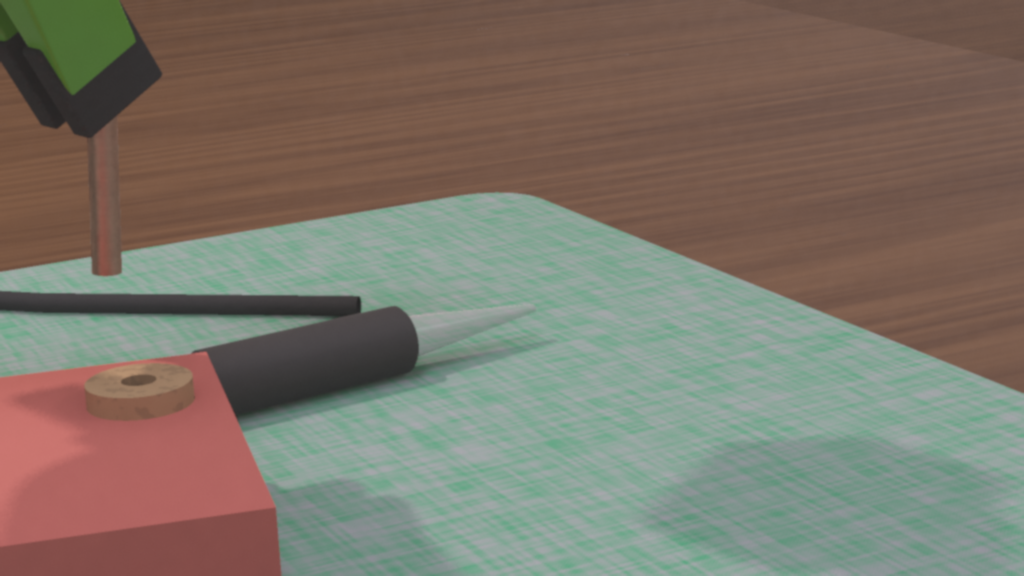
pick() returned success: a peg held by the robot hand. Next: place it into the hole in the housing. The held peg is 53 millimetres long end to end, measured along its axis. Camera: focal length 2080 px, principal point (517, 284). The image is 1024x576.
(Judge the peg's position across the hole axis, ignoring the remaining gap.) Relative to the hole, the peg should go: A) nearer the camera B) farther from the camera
A
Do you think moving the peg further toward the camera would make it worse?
No
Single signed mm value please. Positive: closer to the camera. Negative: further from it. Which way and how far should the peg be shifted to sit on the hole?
35.1
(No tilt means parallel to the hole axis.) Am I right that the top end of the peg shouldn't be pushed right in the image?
Yes
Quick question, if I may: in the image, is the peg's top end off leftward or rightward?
It is off 4° rightward.
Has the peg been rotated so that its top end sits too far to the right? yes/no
yes
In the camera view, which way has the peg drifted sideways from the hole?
To the left
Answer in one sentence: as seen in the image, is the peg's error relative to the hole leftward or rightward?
Its error is leftward.
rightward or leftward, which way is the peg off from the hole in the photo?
leftward
